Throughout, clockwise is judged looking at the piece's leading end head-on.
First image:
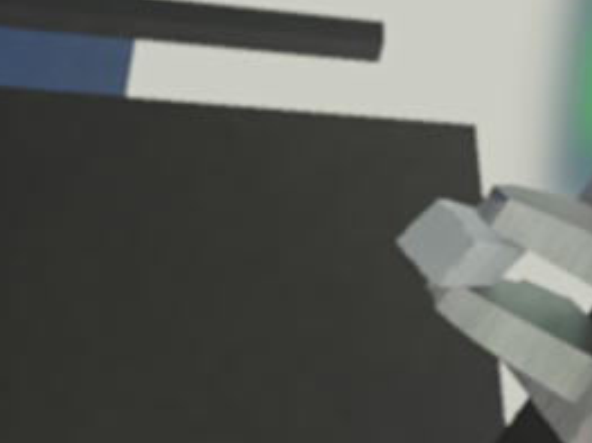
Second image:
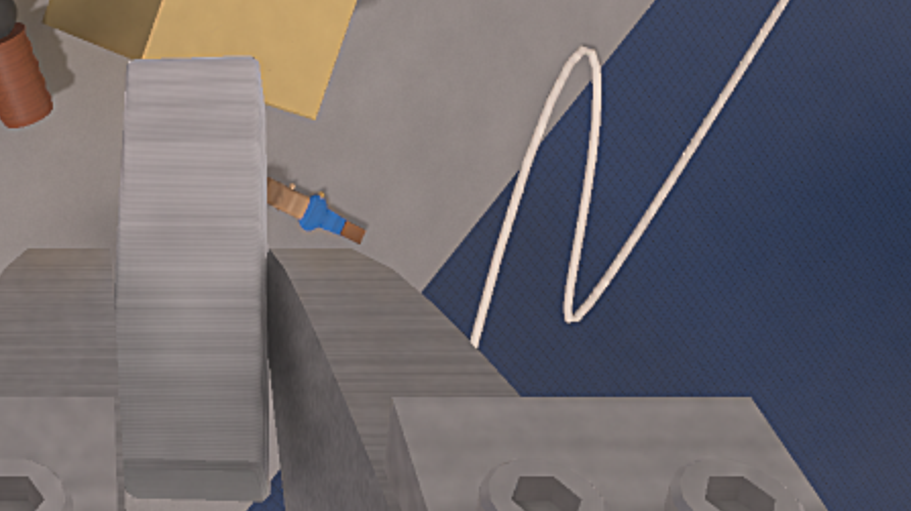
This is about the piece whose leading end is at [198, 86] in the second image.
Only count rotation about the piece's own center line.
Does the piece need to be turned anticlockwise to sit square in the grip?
yes
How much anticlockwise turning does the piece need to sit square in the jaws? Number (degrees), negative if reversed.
10.1
